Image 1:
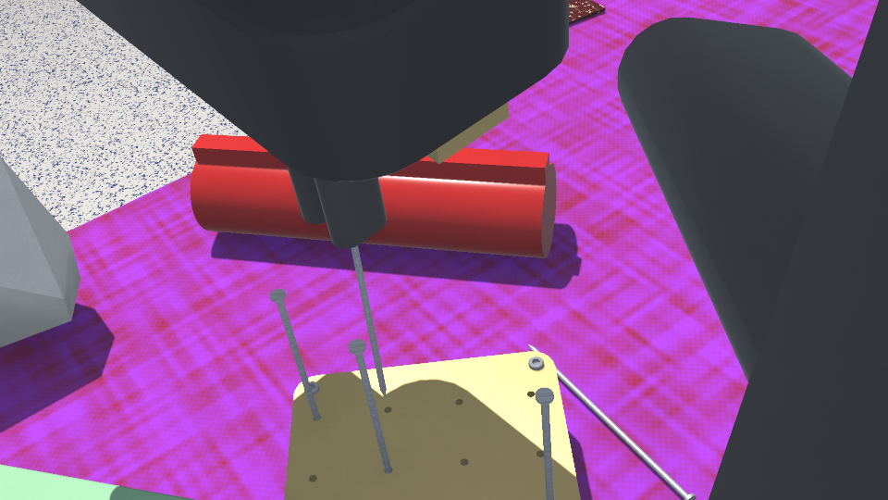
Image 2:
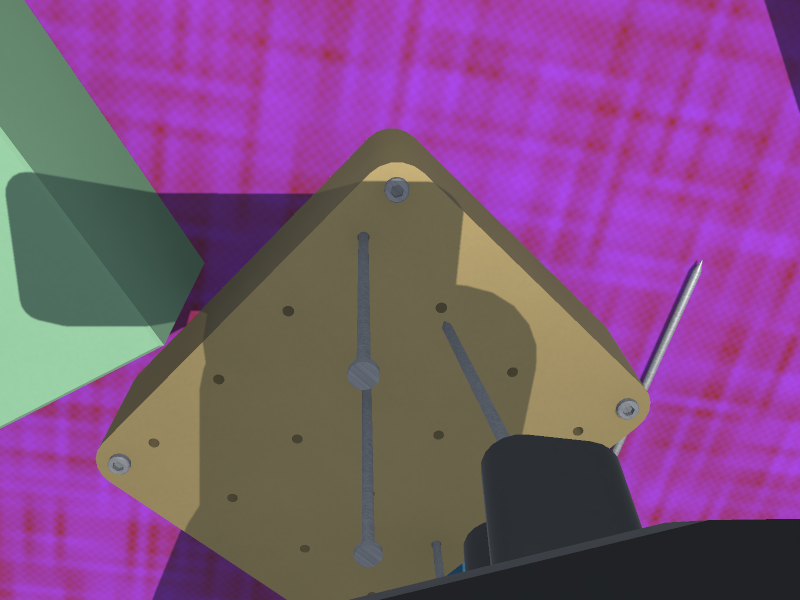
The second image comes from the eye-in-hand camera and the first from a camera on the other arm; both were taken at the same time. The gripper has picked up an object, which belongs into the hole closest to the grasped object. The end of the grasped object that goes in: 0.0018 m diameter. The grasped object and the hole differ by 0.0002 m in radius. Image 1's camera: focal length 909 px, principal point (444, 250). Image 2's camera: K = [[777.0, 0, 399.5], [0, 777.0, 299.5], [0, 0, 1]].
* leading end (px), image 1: (384, 396)
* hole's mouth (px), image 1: (387, 409)
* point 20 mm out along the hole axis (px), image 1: (377, 364)
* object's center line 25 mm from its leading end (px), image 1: (371, 329)
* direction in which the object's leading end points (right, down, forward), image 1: [0.11, 0.82, 0.56]
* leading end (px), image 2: (444, 321)
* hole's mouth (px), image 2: (441, 307)
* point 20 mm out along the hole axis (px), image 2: (452, 358)
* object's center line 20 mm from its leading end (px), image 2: (466, 366)
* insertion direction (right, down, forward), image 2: [-0.04, -0.42, 0.91]
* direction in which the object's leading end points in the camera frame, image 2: [-0.13, -0.34, 0.93]
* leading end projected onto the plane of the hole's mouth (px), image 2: (441, 307)
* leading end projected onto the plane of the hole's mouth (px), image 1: (387, 409)
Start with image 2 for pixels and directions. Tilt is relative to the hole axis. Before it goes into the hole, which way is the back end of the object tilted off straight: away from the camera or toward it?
The back end is tilted 4° toward the camera.
